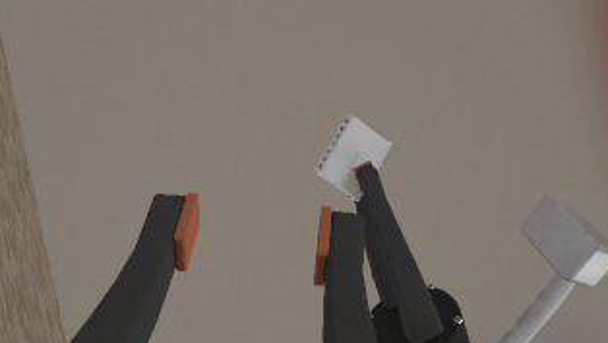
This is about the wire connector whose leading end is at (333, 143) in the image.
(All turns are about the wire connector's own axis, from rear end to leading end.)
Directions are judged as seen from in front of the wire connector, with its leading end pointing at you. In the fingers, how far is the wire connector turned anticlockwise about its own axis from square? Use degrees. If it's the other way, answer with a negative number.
17

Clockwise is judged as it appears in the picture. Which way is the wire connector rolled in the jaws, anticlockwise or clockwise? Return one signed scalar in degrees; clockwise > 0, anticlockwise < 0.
-17
